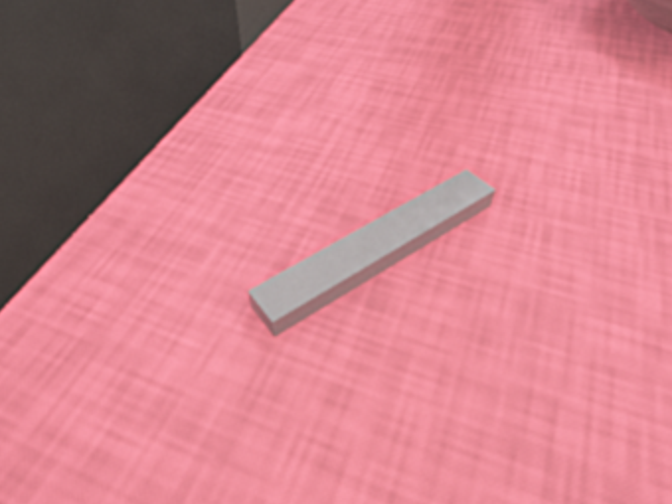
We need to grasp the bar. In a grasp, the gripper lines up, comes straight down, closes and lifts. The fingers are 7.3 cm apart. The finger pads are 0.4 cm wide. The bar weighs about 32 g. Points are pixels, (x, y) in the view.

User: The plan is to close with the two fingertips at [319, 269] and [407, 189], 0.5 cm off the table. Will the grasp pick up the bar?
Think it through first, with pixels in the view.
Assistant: Way in: a finger hits the bar at [312, 258].
Answer: No.
